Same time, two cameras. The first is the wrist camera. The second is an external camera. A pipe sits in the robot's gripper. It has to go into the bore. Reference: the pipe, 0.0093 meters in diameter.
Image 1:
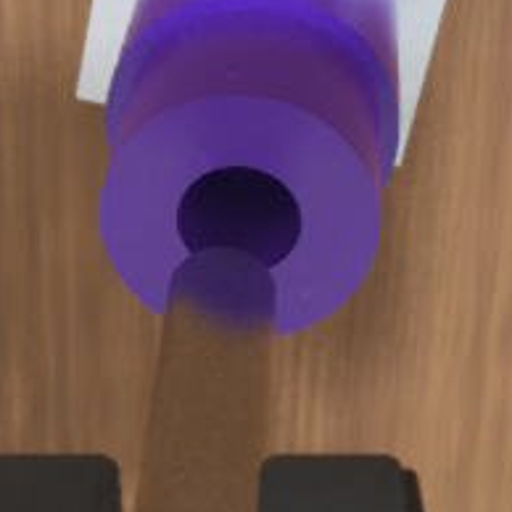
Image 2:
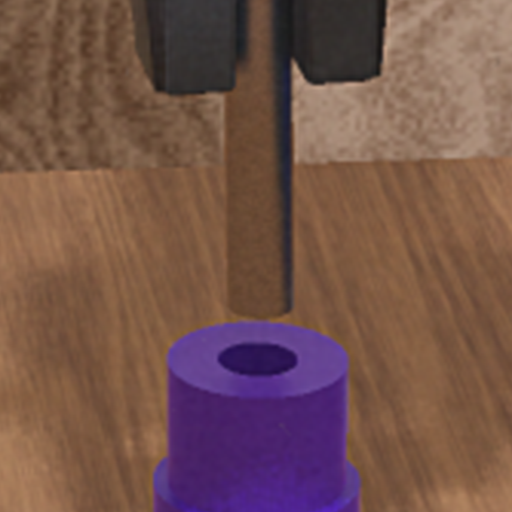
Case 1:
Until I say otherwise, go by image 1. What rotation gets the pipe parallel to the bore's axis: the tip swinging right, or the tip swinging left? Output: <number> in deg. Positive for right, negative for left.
1.2
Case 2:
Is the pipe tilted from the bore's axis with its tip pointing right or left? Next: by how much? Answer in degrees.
1.2° left
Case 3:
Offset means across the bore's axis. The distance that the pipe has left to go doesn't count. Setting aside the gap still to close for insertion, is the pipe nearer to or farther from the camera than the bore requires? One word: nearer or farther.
farther
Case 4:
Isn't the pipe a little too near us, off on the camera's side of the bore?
No
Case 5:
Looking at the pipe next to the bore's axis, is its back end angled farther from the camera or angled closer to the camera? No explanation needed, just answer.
Closer
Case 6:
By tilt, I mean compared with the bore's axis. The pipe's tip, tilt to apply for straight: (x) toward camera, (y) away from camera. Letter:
x
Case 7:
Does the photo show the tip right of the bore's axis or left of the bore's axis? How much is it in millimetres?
0.5 mm left
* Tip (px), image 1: (222, 293)
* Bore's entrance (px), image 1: (239, 221)
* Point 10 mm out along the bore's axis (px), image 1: (230, 280)
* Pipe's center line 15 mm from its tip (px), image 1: (211, 391)
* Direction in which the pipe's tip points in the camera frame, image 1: [0.00, -0.44, 0.90]
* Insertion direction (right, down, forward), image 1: [0.02, -0.46, 0.89]
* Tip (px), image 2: (260, 304)
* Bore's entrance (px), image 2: (257, 359)
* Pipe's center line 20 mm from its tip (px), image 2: (259, 170)
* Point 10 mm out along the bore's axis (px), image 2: (258, 292)
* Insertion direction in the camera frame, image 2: [-0.05, 0.84, 0.55]
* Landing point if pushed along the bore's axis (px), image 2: (260, 348)
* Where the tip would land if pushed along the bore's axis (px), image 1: (228, 254)
